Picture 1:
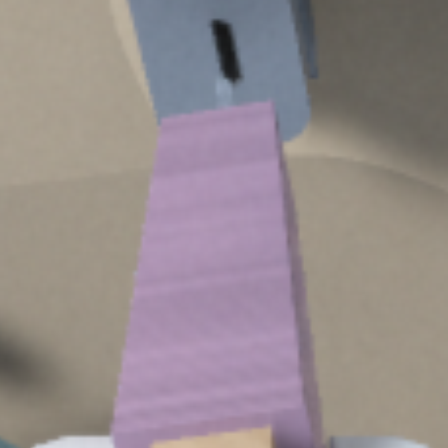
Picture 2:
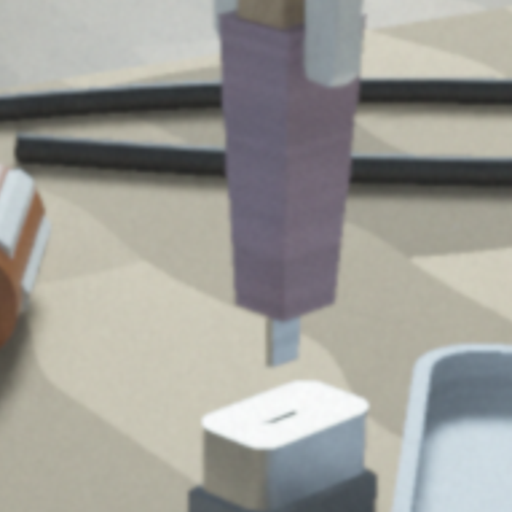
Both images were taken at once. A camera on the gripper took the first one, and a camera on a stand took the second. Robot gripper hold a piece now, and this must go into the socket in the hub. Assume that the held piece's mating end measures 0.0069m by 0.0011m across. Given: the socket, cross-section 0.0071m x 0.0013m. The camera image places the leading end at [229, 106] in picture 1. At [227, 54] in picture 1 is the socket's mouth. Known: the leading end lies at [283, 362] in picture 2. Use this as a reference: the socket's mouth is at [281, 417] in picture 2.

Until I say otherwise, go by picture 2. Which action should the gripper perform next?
It's lined up and straight, so guide it straight in.
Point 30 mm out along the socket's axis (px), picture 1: [229, 247]
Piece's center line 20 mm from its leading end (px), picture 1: [229, 238]
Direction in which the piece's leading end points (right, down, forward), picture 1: [0.00, -0.67, 0.74]
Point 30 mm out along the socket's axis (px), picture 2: [287, 225]
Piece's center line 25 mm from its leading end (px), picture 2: [287, 200]
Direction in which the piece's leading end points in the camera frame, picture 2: [-0.01, 0.94, 0.34]
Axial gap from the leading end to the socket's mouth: 8.8 mm
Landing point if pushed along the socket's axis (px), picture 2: [281, 418]
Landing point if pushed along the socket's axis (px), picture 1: [228, 53]
